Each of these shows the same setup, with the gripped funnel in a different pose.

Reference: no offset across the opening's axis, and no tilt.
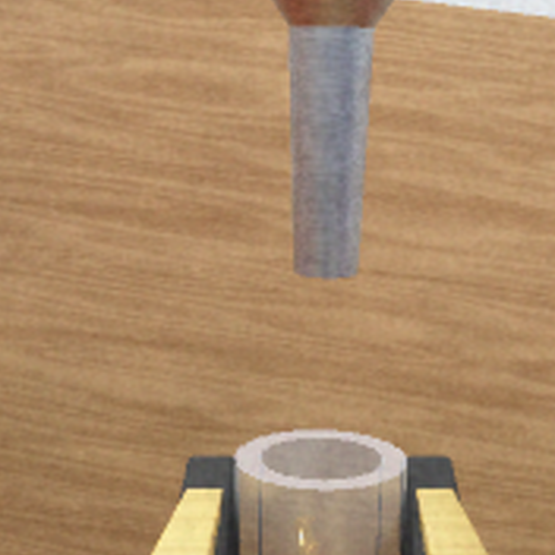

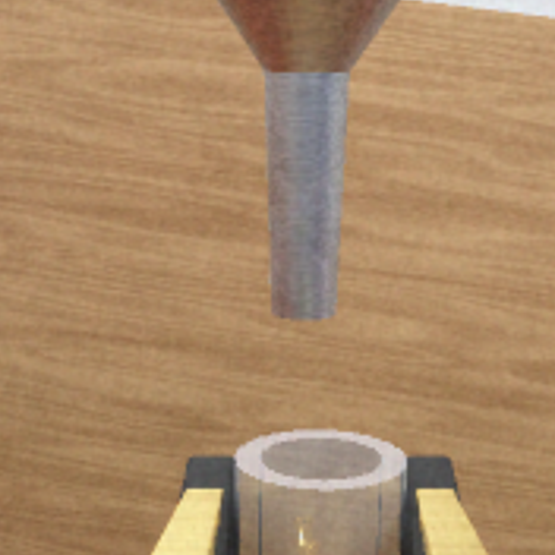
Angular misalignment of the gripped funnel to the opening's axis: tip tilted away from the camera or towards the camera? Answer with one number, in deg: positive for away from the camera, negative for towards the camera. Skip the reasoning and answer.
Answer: 0.1
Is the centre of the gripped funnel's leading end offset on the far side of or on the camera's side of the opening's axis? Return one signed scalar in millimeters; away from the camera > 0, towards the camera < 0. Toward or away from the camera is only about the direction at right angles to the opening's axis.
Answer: -0.7
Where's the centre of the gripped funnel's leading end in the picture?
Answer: (303,312)
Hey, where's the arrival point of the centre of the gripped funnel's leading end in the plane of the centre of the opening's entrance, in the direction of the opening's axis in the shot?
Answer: (300,459)

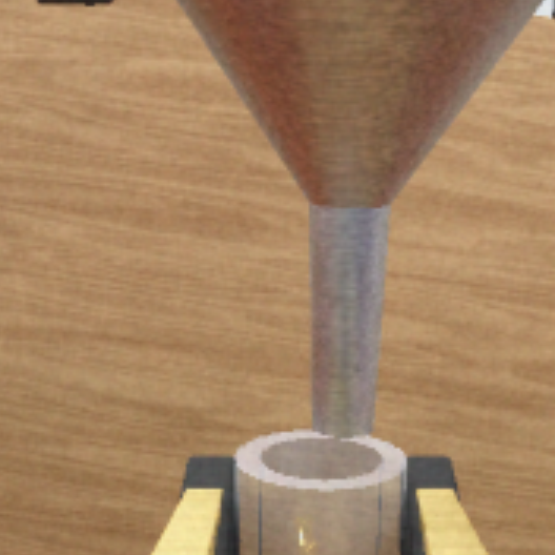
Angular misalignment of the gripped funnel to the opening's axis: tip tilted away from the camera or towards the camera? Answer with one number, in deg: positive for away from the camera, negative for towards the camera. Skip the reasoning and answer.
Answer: 0.0
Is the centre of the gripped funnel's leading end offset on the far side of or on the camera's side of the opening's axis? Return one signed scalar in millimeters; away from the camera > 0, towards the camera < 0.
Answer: 0.8
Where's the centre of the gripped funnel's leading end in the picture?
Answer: (342,427)
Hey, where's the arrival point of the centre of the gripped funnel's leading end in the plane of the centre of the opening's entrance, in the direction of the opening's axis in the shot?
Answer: (341,456)

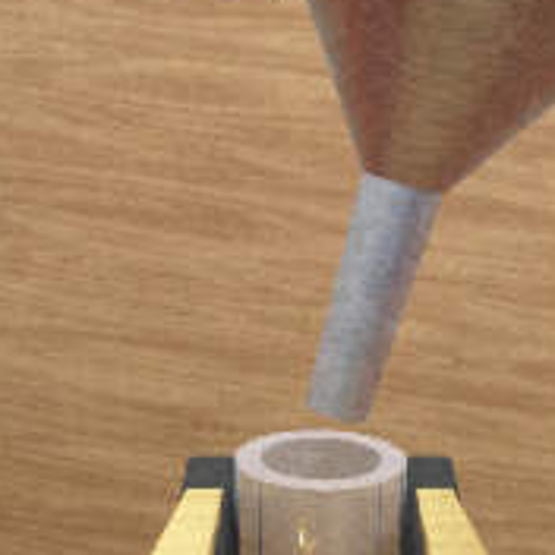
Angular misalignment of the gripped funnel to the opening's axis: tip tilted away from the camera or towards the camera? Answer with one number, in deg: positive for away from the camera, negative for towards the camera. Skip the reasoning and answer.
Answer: -4.2
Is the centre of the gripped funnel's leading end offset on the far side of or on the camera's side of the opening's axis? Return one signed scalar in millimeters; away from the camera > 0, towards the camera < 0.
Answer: -4.9
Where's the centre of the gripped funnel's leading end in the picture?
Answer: (335,411)
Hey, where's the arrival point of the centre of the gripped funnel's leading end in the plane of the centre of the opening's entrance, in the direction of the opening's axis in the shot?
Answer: (334,470)

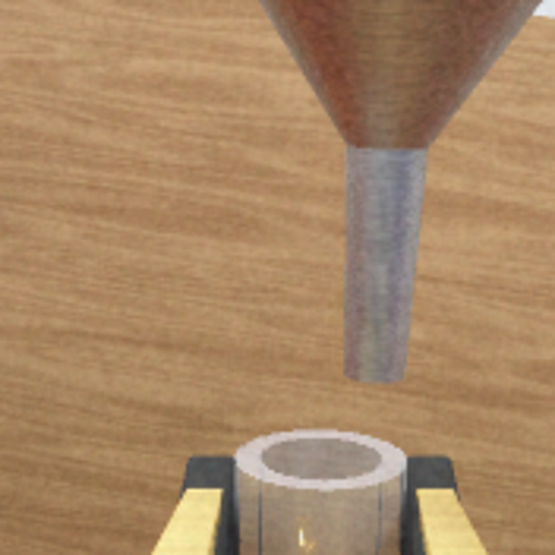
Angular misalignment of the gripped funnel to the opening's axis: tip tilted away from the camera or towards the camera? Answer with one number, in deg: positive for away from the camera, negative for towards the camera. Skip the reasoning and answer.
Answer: -0.4
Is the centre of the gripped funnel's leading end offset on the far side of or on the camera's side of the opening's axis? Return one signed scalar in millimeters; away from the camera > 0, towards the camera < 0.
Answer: 2.8
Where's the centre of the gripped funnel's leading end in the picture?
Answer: (374,374)
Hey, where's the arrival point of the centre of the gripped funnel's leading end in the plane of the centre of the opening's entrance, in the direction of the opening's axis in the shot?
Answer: (371,452)

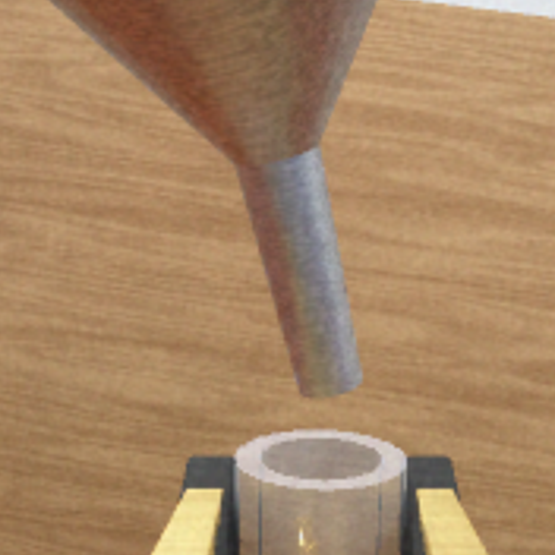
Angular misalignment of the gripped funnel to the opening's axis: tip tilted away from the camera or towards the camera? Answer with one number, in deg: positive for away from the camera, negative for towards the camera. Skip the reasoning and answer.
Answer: 4.9
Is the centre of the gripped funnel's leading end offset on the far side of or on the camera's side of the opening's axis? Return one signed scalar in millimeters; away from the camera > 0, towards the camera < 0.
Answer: -5.5
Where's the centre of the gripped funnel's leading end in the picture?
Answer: (331,384)
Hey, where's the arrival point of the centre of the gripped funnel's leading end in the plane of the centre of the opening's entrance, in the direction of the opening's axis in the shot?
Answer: (328,471)

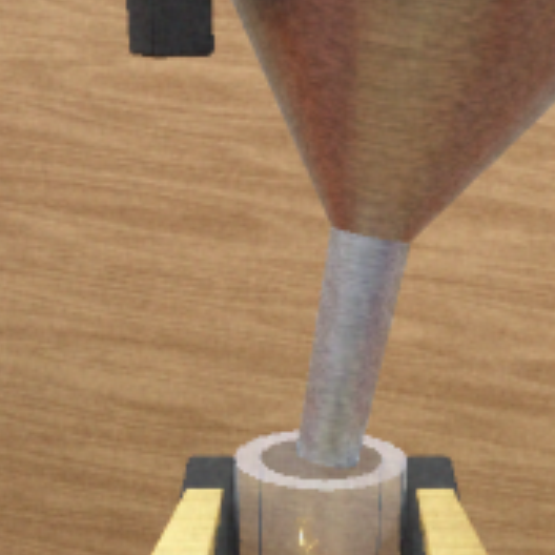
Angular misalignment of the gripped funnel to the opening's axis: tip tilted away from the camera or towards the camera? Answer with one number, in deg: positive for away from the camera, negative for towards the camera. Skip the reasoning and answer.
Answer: -3.6
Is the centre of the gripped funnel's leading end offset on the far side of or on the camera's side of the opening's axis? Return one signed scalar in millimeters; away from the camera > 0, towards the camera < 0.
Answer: -2.1
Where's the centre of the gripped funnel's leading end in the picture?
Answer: (326,457)
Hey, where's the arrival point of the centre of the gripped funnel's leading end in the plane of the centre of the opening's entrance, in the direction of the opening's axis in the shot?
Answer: (326,463)

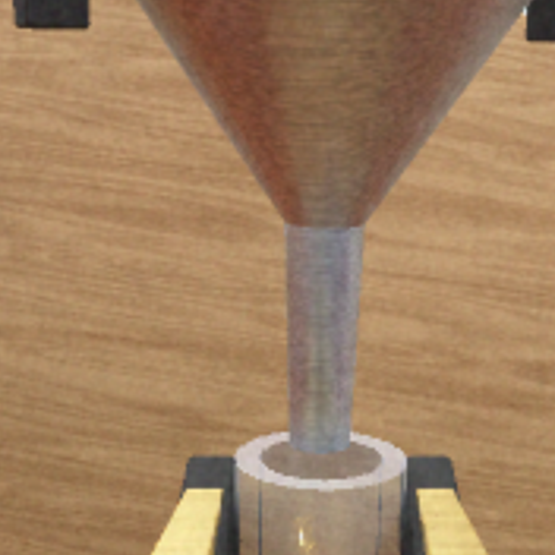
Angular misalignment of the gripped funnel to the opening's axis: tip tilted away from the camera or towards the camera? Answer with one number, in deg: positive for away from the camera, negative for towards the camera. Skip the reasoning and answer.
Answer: -0.4
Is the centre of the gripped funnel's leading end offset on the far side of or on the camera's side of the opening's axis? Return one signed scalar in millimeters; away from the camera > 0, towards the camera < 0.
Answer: 2.4
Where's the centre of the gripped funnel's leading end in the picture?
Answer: (319,443)
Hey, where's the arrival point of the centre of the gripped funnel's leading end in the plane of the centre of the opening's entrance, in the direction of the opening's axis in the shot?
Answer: (319,452)
